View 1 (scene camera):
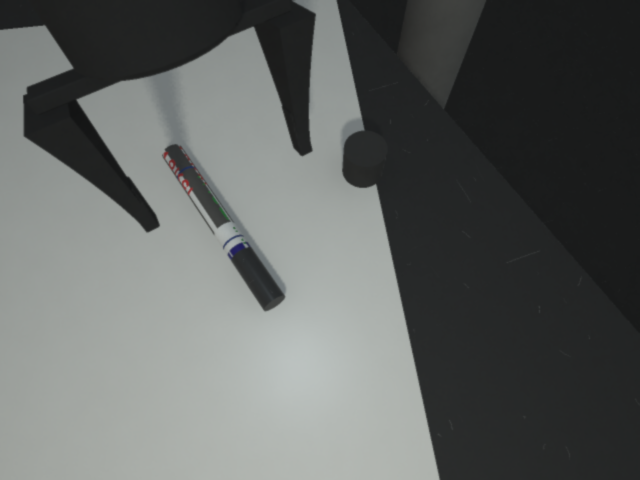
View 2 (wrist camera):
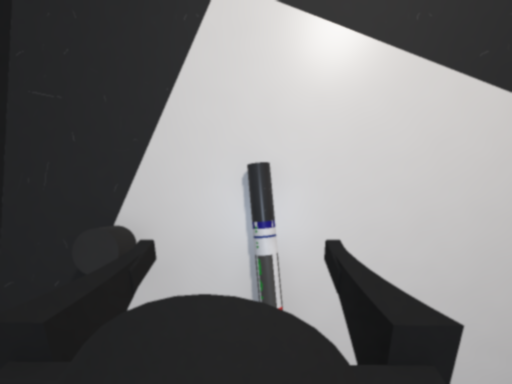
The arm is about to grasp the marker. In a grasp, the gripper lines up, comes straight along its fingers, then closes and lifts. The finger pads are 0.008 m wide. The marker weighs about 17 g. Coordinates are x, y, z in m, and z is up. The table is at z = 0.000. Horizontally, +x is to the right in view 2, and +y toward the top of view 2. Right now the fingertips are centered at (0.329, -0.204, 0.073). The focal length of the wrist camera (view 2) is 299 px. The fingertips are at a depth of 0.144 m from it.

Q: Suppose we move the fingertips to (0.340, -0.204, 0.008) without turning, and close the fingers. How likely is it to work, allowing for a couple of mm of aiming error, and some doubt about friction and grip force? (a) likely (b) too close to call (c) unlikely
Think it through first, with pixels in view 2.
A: Open fingertips: (204, 236) and (321, 236)
Their height above the table: 0.008 m
Way in: clear.
The fingers overlap it by 0.009 m from their tips.
Width at the pads: 0.016 m
Once gripped, the pads press on it about 10° from head-on.
Weight: about 17 g
Center of mass: (267, 263)
The pads can hold that.
Answer: a

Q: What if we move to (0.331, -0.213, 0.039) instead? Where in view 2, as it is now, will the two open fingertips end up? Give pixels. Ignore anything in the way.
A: (179, 255) and (316, 255)

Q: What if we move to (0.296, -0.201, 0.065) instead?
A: (98, 240) and (256, 240)

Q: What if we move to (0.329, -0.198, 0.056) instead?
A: (166, 233) and (317, 233)

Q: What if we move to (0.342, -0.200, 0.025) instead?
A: (202, 232) and (329, 232)

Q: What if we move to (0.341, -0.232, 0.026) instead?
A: (200, 283) and (328, 283)

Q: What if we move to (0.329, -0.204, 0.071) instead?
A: (156, 249) and (323, 249)

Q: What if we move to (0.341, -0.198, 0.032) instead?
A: (199, 228) and (331, 228)

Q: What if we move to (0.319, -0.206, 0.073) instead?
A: (134, 253) and (302, 254)
